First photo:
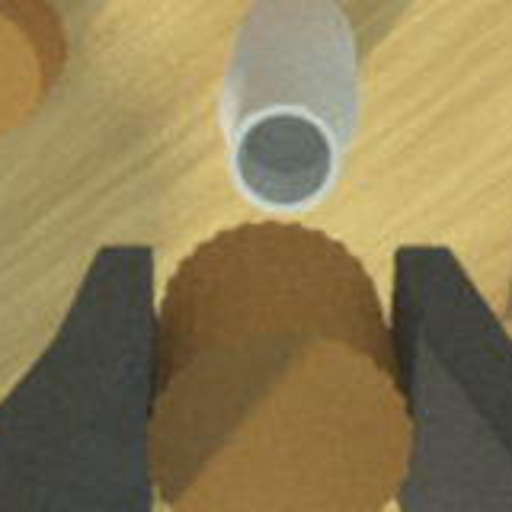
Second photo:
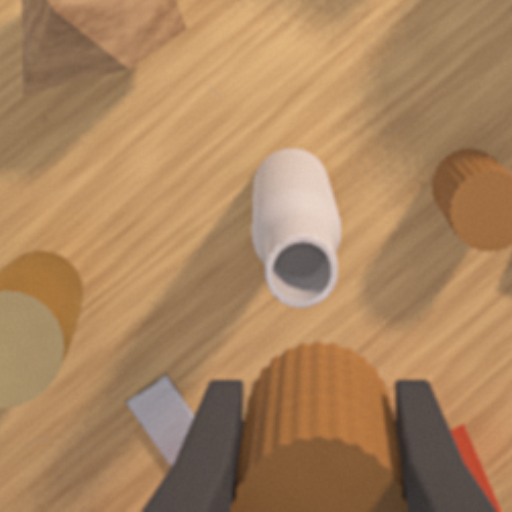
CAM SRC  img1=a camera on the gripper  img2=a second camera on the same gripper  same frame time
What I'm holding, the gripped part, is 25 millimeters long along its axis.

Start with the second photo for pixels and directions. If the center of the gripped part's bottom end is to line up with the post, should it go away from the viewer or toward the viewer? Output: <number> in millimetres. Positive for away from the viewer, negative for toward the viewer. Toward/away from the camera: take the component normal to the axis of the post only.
-0.5
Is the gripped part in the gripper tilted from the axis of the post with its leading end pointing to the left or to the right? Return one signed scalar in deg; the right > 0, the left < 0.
+4
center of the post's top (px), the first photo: (284, 160)
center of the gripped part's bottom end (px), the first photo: (269, 324)
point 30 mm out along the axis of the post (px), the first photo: (277, 237)
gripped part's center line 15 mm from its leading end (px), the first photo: (274, 394)
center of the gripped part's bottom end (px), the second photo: (319, 414)
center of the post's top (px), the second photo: (301, 271)
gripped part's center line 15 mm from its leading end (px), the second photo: (319, 476)
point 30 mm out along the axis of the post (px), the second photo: (309, 334)
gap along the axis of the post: 55.5 mm
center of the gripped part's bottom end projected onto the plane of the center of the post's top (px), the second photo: (301, 273)
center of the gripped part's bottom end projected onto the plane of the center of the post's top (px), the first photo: (284, 156)
